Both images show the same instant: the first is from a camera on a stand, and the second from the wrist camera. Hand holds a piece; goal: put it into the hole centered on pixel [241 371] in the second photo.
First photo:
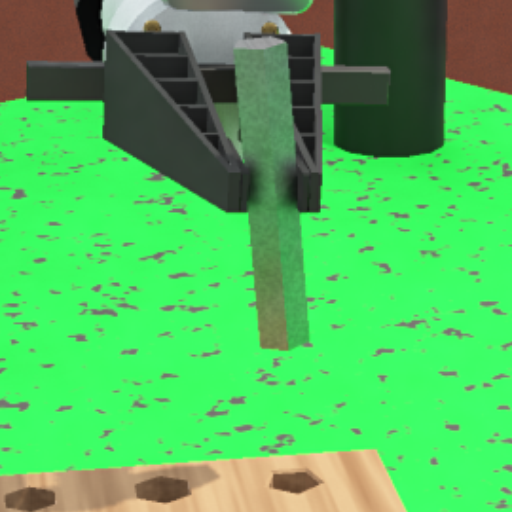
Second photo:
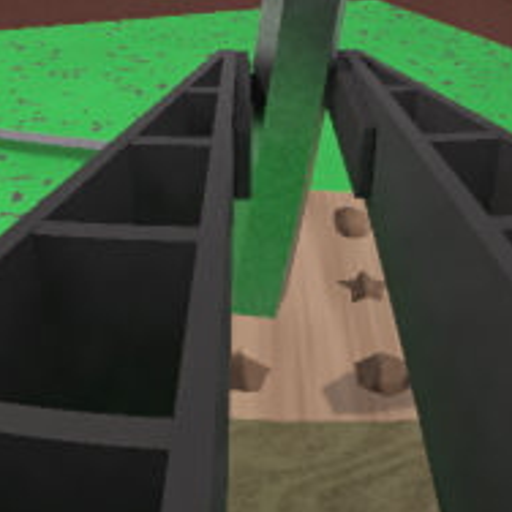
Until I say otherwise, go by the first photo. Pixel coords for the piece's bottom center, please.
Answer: (283, 341)
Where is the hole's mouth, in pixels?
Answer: (292, 480)
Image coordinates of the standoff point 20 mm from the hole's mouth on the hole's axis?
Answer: (293, 406)
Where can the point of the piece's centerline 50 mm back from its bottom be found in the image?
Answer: (267, 147)
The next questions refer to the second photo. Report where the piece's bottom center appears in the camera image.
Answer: (252, 297)
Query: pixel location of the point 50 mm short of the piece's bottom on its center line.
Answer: (301, 33)
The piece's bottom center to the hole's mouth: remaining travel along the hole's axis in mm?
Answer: 32.1 mm
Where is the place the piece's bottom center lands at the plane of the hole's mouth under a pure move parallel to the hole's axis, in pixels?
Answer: (241, 410)
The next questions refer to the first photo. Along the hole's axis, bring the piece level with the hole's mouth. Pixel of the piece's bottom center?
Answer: (283, 459)
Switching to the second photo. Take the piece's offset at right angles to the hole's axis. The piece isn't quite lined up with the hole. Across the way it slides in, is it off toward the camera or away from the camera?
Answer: toward
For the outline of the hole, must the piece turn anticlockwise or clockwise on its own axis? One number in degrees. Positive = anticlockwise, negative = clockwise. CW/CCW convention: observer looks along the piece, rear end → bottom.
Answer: -1
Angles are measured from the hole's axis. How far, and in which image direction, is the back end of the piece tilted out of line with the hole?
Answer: 4° to the right
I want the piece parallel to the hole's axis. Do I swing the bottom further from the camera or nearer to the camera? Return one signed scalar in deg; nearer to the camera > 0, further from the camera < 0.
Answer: 0
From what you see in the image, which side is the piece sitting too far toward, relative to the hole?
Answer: The right
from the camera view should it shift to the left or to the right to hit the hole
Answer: to the left
